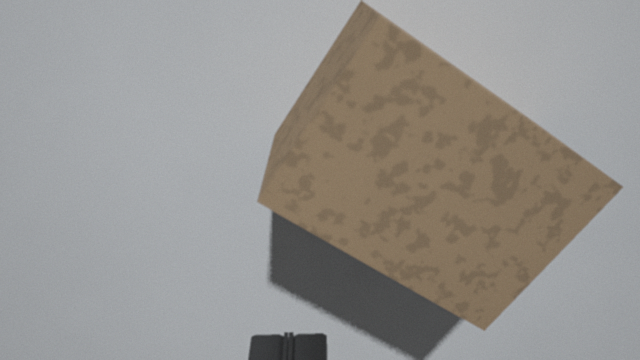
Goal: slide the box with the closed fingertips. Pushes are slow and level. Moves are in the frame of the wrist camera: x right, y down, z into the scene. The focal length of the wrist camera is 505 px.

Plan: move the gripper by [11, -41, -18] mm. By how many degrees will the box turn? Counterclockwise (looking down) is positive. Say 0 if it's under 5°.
-22

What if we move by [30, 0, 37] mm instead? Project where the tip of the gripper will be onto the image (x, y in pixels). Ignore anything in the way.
[386, 311]

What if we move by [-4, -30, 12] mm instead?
[278, 230]

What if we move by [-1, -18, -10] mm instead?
[285, 288]
